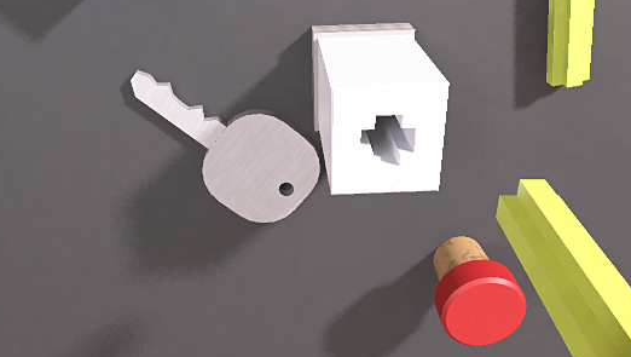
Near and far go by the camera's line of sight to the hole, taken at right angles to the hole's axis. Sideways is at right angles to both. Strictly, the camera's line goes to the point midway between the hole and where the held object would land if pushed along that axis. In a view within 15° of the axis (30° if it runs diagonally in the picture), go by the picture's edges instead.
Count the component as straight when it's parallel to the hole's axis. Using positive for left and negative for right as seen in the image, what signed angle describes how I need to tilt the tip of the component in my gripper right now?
2°
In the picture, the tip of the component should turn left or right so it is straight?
left
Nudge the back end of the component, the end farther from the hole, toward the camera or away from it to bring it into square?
Away from it
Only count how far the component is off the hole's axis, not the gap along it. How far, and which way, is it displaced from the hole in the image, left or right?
14.4 mm right
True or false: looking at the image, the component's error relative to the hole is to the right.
True
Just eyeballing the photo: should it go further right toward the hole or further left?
It should go further left.
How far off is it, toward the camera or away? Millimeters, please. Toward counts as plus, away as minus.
-9.8 mm
